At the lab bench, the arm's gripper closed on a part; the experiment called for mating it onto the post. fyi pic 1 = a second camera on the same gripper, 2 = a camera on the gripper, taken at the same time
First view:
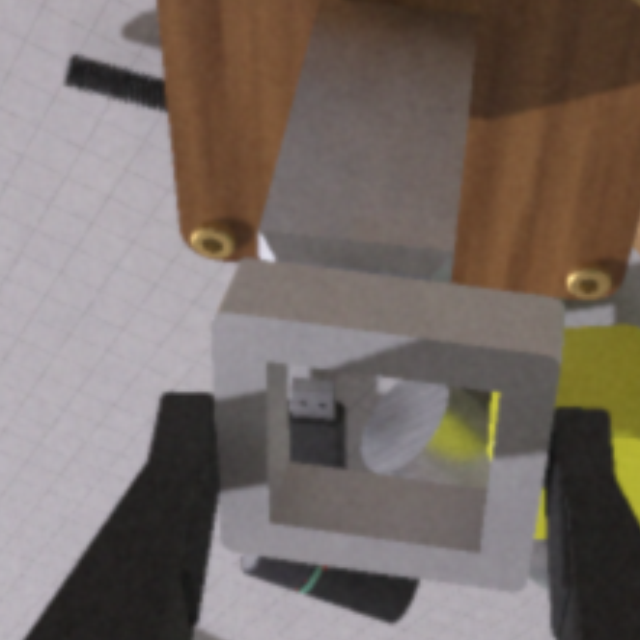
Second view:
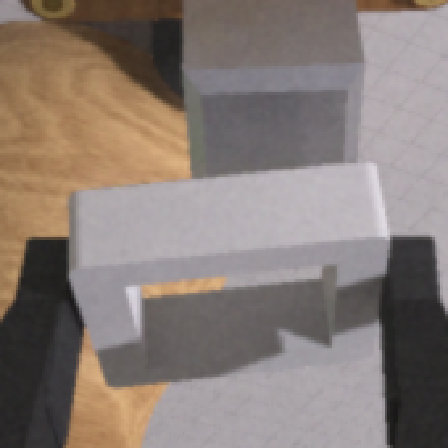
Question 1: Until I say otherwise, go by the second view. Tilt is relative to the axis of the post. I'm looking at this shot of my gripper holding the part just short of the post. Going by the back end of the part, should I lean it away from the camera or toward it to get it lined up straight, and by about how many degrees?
Toward the camera, 10°
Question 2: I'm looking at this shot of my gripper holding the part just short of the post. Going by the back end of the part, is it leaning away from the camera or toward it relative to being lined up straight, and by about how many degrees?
Away from the camera, 10°
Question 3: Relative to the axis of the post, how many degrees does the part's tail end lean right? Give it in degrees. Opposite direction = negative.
3
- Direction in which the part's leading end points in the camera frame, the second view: [-0.12, -0.81, 0.57]
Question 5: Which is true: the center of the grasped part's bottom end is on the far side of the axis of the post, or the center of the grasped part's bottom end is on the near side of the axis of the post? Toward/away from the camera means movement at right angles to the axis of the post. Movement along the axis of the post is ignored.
Far side
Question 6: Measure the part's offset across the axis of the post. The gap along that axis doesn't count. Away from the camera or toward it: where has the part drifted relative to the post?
Away from it
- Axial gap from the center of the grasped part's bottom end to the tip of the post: 13 mm
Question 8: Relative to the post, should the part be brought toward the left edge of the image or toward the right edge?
It should be brought toward the right edge.
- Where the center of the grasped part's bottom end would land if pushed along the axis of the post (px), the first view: (405, 307)
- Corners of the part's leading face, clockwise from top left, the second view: (65, 189), (377, 158), (361, 292), (105, 320)
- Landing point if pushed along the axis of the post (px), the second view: (226, 160)
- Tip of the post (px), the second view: (274, 141)
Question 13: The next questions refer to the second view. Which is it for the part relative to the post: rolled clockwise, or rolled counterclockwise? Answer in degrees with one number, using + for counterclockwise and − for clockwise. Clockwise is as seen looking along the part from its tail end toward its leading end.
1
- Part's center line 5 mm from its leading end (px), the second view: (233, 287)
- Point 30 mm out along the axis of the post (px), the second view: (290, 367)
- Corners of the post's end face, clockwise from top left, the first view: (275, 259), (431, 276), (422, 375), (277, 360)
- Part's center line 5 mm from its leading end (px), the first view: (384, 434)
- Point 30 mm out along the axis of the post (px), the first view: (308, 563)
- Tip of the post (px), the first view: (351, 319)
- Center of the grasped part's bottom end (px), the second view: (229, 246)
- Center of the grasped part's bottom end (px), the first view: (392, 400)
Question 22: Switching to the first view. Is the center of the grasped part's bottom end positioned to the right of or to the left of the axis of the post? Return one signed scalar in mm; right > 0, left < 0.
5
